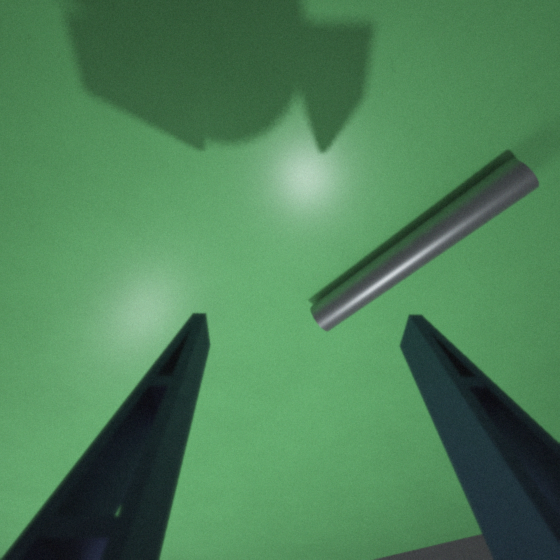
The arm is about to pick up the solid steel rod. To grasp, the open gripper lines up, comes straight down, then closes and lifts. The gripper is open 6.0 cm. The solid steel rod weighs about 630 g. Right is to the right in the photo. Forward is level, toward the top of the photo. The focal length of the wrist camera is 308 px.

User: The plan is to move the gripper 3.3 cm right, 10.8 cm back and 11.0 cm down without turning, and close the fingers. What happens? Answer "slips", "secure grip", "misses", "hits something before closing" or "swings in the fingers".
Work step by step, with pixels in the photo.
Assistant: Open fingertips: (292, 341) and (368, 341)
Their height above the table: 3.1 cm
Way in: clear.
Between the pads: nothing. They close 0.6 cm short of it.
Answer: misses

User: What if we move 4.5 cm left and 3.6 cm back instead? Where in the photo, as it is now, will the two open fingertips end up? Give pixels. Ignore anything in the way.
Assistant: (98, 406) and (262, 407)

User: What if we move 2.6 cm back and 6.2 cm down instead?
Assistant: (236, 289) and (351, 290)

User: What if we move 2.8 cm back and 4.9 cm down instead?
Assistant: (234, 306) and (356, 307)

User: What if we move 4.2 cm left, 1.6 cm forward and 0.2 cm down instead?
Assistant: (55, 283) and (267, 285)

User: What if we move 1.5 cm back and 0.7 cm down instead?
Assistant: (217, 348) and (387, 349)

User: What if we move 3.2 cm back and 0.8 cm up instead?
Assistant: (215, 417) and (392, 417)

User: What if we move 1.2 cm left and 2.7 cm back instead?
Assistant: (184, 388) and (355, 389)
